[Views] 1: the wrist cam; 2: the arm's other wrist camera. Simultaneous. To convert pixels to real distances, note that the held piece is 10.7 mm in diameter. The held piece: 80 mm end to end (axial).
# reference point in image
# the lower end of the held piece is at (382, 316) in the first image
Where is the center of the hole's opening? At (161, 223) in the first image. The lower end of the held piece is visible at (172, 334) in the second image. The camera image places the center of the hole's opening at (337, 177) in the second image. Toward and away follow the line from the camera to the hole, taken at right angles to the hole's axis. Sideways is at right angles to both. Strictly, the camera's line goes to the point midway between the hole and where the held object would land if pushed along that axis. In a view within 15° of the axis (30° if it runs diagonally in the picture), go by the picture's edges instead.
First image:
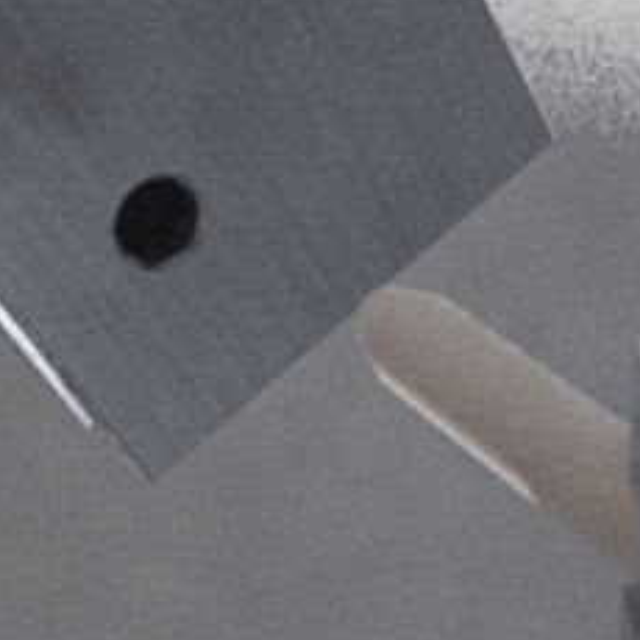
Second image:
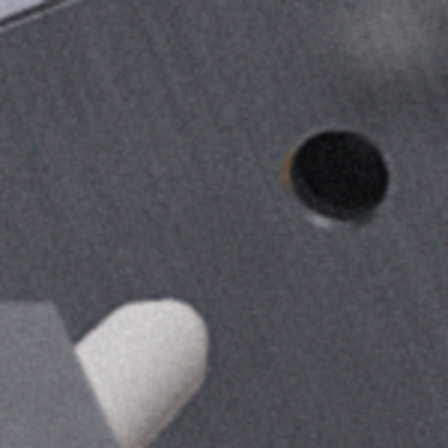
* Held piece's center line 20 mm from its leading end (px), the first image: (495, 400)
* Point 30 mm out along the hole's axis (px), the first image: (274, 308)
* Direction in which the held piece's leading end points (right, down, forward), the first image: [-0.55, -0.37, 0.75]
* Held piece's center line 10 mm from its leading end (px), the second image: (138, 368)
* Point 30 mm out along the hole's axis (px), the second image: (270, 269)
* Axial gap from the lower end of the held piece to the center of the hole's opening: 44 mm
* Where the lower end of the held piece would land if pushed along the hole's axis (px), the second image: (283, 192)
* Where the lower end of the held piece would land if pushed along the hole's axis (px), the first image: (202, 191)

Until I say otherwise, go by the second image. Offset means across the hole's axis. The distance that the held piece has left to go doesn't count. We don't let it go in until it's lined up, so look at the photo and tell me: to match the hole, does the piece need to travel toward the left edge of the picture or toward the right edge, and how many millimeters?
Toward the right edge, 6 mm

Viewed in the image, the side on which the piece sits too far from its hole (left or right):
Left

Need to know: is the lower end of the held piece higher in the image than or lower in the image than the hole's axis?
Lower

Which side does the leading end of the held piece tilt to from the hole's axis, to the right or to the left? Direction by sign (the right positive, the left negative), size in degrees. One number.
+2

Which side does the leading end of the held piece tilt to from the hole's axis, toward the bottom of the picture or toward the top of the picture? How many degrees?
3° down

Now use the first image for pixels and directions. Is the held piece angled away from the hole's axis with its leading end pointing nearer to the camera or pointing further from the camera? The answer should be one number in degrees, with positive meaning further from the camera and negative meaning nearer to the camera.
-3

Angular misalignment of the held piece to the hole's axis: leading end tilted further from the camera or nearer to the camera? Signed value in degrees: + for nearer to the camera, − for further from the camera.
+3
